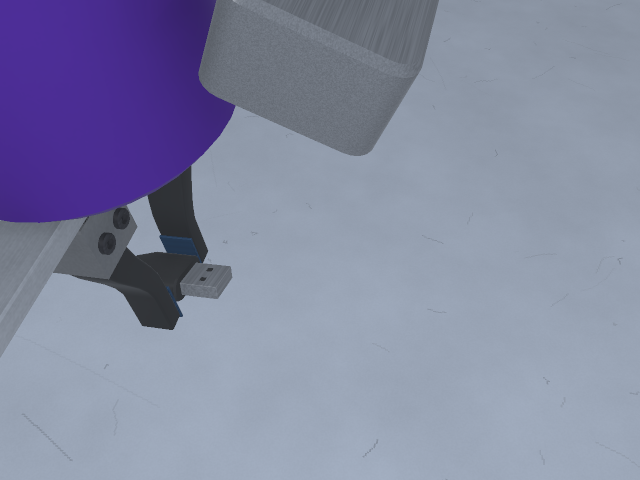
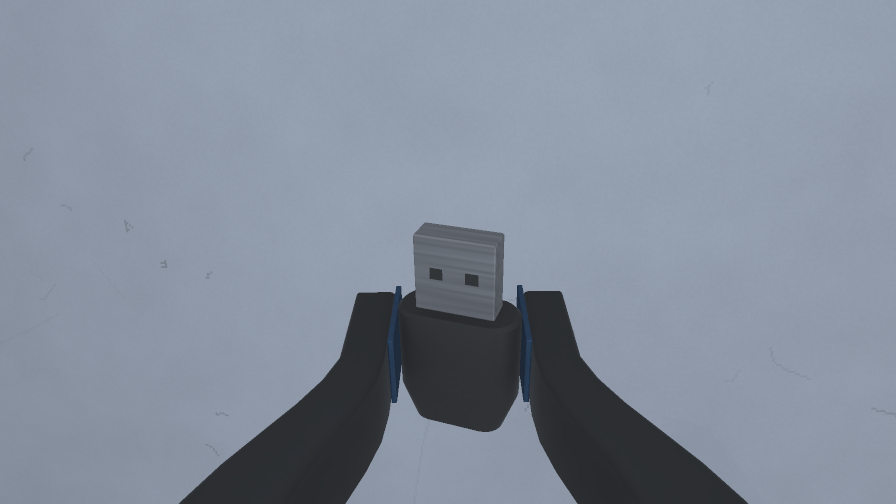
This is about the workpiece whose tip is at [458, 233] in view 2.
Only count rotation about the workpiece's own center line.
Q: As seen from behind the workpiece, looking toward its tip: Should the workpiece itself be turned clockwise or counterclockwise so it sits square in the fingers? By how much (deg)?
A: clockwise, 19°

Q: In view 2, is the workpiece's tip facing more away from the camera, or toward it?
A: toward
